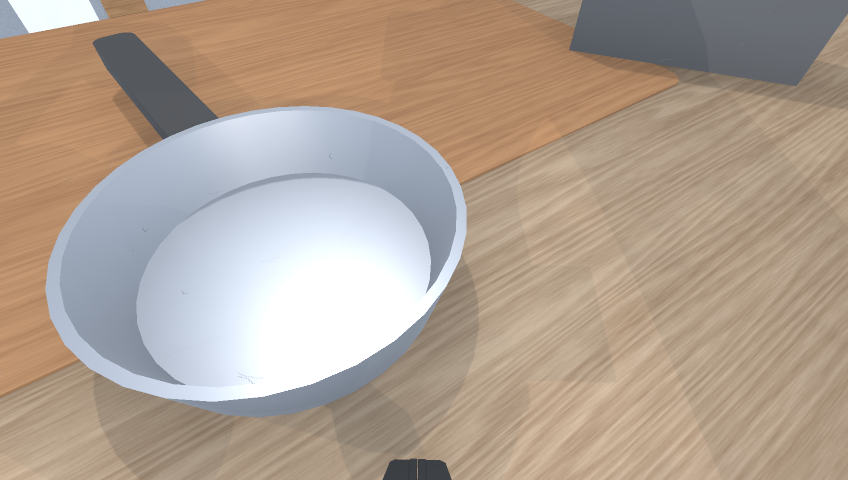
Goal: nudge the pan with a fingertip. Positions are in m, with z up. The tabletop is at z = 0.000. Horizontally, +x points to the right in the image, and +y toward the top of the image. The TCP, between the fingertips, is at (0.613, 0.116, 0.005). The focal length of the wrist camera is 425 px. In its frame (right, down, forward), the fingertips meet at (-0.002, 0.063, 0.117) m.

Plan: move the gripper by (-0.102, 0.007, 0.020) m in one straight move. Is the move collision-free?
Yes

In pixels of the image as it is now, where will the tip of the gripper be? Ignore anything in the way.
(10, 413)

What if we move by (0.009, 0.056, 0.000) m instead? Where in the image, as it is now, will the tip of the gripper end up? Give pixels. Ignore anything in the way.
(443, 298)
